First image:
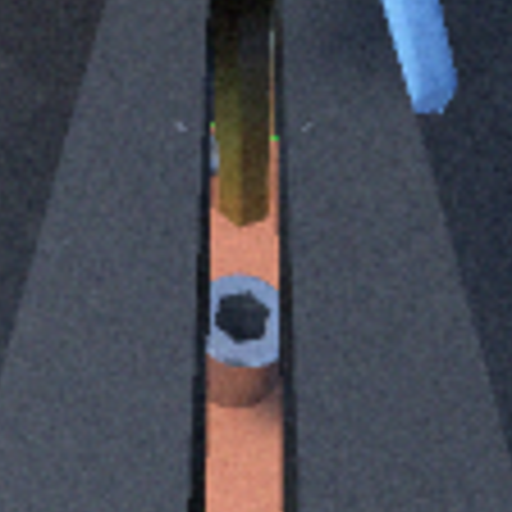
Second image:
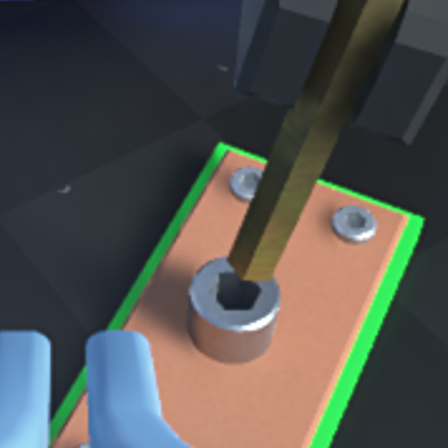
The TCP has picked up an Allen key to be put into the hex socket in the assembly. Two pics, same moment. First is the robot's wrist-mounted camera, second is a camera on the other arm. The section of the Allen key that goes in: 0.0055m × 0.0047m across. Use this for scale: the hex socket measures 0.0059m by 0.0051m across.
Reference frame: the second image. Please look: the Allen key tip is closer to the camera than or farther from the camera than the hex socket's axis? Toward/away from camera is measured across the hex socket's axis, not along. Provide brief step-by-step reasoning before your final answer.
The second image: leading end at (251, 262), hex socket at (235, 290)
The first image: leading end at (244, 205), hex socket at (242, 317)
Let g be the gap along the axis, d the offset away from the second image's camera, and s the offset to the right in the second image
s ≈ 1.2 mm
In the second image it looks 3.1 mm out along the axis: 0.56 g + 0.83 d - 0.01 s = 3.1
In the first image it looks 9.5 mm out along the axis: 0.56 g - 0.79 d - 0.25 s = 9.5
Solving: g = 11.7 mm, d = -4.1 mm
=> Closer
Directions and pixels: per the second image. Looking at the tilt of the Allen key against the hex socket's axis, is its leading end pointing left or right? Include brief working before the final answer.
Leading end at (251, 262)
30 mm back along its center line: (340, 62)
If it were straight, that would be at (286, 52)
The difference has a component of 55.9 px right
At about 12.54 px/mm, that's 55.9 / 12.54 = 4.5 mm
Its rear end leans asin(4.5 / 30) = 9° that way, so its leading end points left
=> Left
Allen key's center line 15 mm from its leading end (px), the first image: (244, 100)
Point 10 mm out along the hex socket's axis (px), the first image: (258, 254)
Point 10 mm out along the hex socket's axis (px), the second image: (243, 237)
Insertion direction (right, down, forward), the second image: [0.04, 0.67, 0.74]
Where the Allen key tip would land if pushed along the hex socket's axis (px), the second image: (241, 324)
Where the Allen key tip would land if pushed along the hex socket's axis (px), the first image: (227, 278)
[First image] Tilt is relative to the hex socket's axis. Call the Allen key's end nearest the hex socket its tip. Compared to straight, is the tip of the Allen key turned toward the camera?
No
